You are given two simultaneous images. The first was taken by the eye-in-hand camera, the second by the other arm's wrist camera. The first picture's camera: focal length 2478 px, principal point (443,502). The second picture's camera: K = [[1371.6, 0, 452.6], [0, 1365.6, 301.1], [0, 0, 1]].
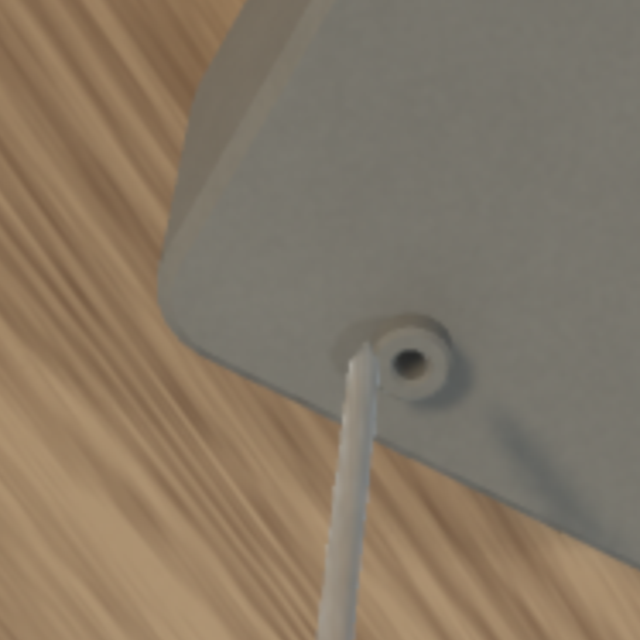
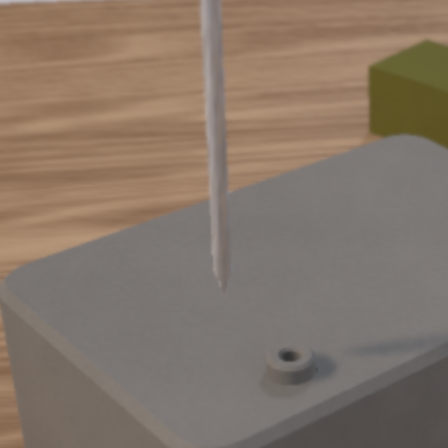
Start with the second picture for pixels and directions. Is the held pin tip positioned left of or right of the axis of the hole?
left
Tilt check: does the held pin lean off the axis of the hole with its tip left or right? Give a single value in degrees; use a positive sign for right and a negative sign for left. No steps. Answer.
-1
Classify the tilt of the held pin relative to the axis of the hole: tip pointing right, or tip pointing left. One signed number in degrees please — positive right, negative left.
-1
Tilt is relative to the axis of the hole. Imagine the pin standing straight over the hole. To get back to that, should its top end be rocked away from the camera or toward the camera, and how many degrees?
Away from the camera, 3 degrees.
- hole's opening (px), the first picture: (411,367)
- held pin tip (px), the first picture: (367,343)
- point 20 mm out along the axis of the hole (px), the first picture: (408,527)
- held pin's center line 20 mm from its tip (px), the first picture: (347,525)
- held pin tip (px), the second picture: (223,292)
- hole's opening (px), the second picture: (290,354)
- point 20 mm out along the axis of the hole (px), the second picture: (284,202)
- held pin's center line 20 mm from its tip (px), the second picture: (216,134)
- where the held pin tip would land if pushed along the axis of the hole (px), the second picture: (228,355)
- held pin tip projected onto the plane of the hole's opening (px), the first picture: (370,280)
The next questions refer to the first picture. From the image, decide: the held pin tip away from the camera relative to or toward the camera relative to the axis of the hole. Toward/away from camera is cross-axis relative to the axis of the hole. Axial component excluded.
toward
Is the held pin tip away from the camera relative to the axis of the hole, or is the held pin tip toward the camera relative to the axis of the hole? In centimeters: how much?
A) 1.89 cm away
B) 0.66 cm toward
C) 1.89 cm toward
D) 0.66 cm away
B
